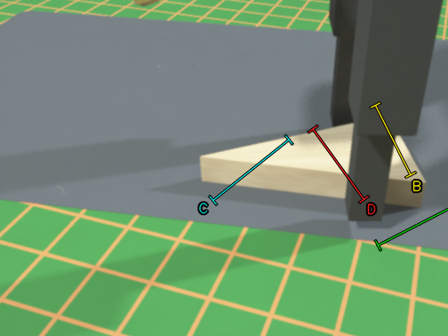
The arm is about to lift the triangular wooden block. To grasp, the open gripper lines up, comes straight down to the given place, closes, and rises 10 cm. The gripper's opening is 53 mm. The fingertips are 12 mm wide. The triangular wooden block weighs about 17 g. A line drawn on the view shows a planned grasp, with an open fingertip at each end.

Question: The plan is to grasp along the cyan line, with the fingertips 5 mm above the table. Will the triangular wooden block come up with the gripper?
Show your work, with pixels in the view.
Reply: Open fingertips: (213, 200) and (288, 139)
Way in: clear.
The fingers overlap it by 8 mm from their tips.
Width at the pads: 29 mm
Once gripped, the pads press on it about 15° from head-on.
Weight: about 17 g
Center of mass: (337, 161), 34 mm horizontally from the middle of where it's gripped
The pads can hold that.
Answer: Yes.
